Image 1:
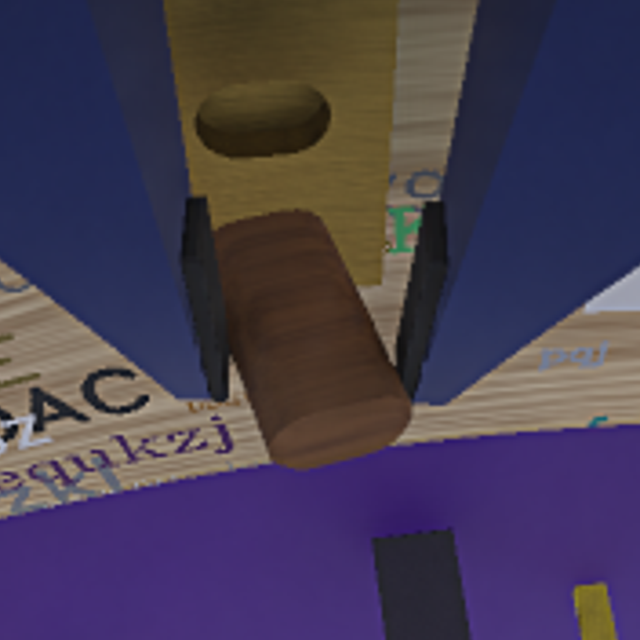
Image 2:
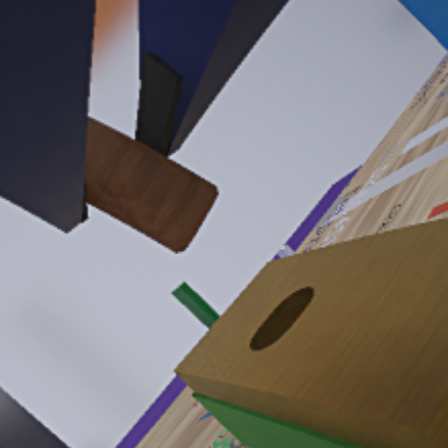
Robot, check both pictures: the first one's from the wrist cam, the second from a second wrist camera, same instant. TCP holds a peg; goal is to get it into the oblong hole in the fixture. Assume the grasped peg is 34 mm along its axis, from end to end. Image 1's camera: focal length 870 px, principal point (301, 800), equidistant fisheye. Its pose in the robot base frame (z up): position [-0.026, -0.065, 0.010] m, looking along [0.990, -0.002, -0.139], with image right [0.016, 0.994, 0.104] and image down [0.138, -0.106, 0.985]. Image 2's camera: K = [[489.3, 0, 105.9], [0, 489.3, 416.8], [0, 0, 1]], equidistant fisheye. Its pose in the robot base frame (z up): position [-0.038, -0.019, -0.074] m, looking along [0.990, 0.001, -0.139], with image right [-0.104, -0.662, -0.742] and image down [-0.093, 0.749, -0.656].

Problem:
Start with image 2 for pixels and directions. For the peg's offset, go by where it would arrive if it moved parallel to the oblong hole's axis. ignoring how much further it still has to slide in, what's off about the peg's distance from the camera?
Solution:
it's too far
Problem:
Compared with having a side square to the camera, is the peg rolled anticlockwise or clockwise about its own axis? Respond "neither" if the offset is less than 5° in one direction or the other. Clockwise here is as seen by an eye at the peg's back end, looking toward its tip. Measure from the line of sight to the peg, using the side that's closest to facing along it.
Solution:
Anticlockwise
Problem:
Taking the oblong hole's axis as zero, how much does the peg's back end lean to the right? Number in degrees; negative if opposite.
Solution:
-14.1
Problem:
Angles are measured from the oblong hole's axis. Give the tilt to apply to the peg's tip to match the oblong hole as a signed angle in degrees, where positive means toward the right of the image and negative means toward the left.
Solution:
-14.1°
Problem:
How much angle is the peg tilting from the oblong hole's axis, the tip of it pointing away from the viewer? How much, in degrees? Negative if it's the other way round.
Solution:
-1.4
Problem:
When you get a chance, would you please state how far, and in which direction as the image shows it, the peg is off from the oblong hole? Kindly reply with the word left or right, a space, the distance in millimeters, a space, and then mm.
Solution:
right 1.5 mm
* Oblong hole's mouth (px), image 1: (263, 120)
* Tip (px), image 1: (258, 239)
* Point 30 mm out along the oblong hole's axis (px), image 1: (281, 238)
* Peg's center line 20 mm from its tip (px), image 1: (307, 350)
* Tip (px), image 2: (201, 222)
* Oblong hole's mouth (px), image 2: (281, 318)
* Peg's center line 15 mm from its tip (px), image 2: (140, 186)
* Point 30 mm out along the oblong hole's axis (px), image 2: (186, 217)
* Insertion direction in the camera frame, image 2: [0.73, 0.64, 0.23]
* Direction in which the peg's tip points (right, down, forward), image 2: [0.87, 0.48, 0.11]
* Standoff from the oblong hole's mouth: 26.8 mm
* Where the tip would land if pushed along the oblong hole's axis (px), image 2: (283, 309)
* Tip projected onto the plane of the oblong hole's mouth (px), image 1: (245, 135)
